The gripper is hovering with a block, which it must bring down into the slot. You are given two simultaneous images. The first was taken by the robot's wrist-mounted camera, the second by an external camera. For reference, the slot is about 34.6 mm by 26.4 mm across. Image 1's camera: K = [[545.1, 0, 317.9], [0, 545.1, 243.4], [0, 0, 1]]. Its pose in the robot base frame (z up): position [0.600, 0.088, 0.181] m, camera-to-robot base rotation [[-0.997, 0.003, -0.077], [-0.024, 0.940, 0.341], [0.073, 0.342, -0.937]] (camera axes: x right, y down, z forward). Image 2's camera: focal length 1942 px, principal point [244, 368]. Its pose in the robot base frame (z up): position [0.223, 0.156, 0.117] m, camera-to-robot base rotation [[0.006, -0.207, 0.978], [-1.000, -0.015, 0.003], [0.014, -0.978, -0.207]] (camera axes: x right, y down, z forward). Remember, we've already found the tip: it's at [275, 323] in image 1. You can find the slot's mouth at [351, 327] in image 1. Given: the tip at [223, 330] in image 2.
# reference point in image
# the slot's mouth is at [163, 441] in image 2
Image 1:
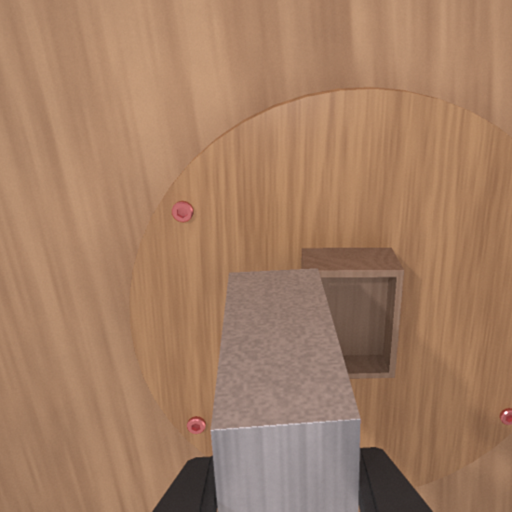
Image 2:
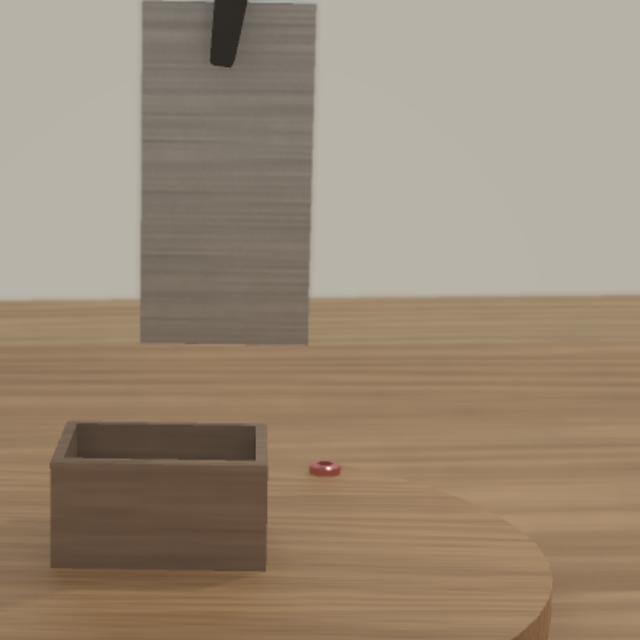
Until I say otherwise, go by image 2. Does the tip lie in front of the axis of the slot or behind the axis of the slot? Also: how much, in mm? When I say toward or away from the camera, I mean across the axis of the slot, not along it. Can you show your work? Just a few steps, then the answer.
Image 2: tip at [223, 330], slot at [163, 441]
Image 1: tip at [275, 323], slot at [351, 327]
Let g be the gap along the axis, d the offset away from image 2's camera, and s the offset to the right in image 2
s ≈ 11.4 mm
In image 2 it looks 21.9 mm out along the axis: 0.97 g + 0.24 d = 21.9
In image 1 it looks -20.4 mm across the axis (right is positive): -0.97 d + 0.25 s = -20.4
Solving: g = 16.6 mm, d = 24.0 mm
So: 24.0 mm behind

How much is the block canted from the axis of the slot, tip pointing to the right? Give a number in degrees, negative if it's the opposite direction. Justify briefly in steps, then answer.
Tip at [223, 330]
50 mm back along its center line: [227, 74]
If it were straight, that would be at [226, 74]
The difference has a component of 0.7 px to the right
At about 5.21 px/mm, that's 0.7 / 5.21 = 0.1 mm
Its back end leans asin(0.1 / 50) = 0° that way
So: 0

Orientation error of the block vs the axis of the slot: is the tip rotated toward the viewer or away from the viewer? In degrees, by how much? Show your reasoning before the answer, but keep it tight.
If it were straight, the block would be seen about 79° from end-on
It's seen about 77° from end-on
Its back end leans 79 - 77 = 2° toward the viewer, so its tip points away from the viewer
So: 2° away

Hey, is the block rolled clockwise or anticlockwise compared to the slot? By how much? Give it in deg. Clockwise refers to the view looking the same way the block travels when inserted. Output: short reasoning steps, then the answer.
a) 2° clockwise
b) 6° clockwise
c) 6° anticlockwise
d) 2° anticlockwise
Across its tip, its midline runs from [141, 329] to [304, 331]
Matched to the slot, that would run from [141, 328] to [304, 331]
So it's rolled about 2° anticlockwise
So: d

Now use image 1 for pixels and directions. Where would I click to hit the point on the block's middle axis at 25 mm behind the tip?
[279, 373]

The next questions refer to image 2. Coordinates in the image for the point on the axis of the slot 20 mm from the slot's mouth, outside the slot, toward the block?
[163, 336]

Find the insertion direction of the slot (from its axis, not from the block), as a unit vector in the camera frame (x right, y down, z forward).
[-0.01, 0.98, 0.21]

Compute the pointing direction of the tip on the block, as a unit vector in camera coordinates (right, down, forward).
[-0.02, 0.97, 0.24]

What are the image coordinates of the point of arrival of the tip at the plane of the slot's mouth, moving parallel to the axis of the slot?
[222, 412]

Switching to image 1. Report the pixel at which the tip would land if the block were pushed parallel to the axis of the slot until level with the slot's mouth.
[275, 297]
